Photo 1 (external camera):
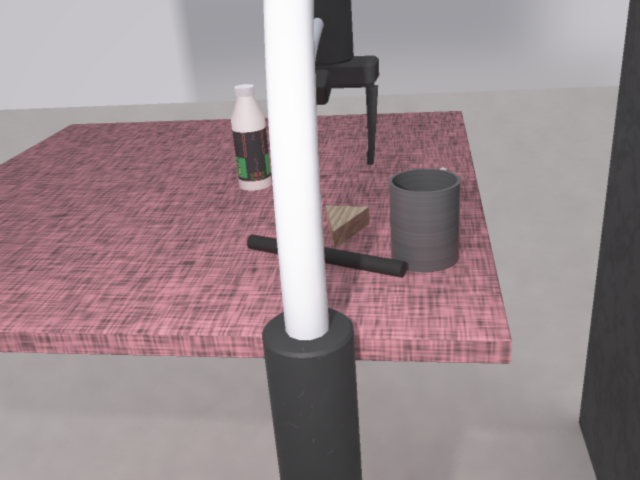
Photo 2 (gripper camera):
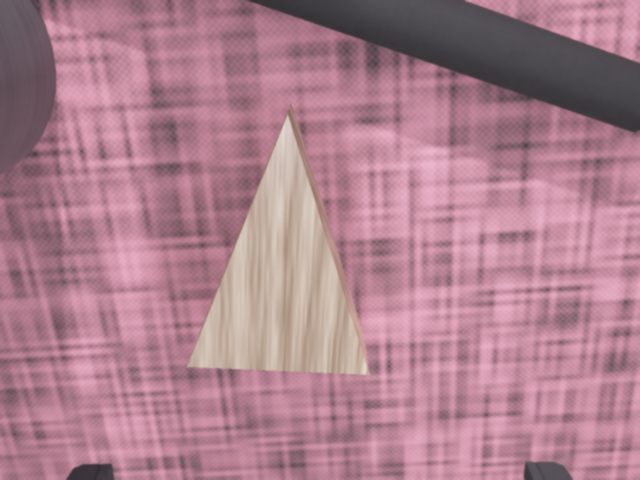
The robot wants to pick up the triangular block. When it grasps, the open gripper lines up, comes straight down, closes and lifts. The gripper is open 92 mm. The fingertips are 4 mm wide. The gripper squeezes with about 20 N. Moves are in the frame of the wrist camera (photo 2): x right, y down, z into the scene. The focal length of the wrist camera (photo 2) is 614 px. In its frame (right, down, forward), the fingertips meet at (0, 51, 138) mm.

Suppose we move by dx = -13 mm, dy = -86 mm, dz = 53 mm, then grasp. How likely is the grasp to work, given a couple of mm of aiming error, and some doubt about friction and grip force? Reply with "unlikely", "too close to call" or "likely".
likely

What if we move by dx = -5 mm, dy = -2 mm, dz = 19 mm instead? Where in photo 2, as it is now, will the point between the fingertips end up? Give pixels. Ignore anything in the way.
(299, 432)

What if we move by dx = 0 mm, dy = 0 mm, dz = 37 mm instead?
(319, 421)
